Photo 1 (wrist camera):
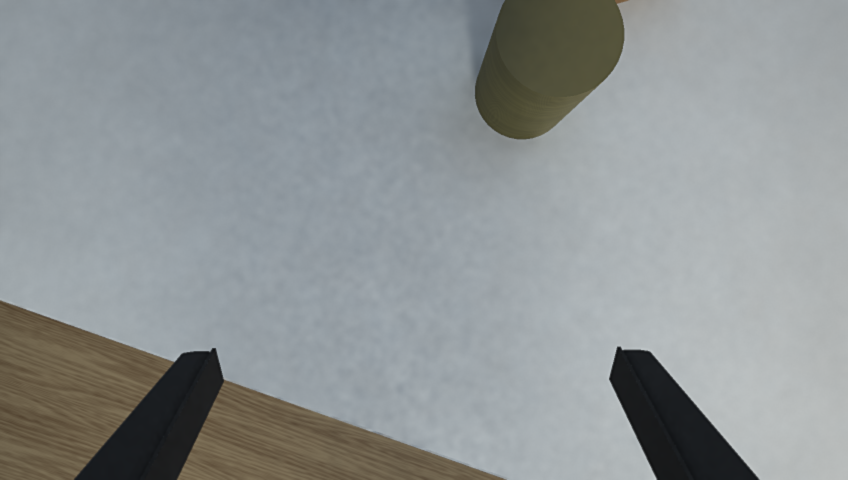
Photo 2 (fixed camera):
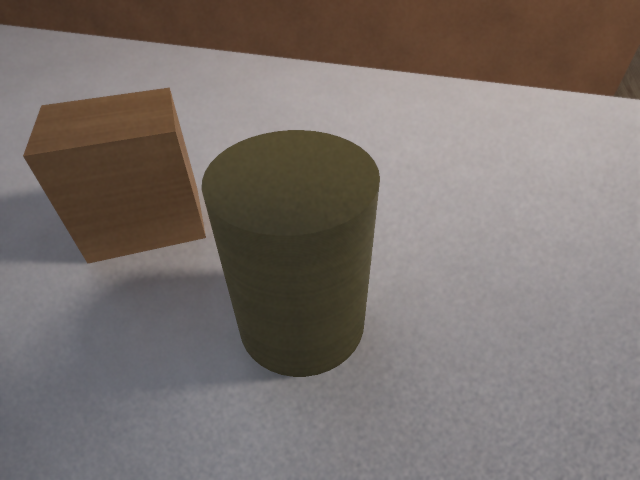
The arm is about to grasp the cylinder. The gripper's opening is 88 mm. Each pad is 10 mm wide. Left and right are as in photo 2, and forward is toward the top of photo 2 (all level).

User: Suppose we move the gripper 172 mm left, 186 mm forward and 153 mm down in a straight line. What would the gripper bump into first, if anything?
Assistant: The cylinder
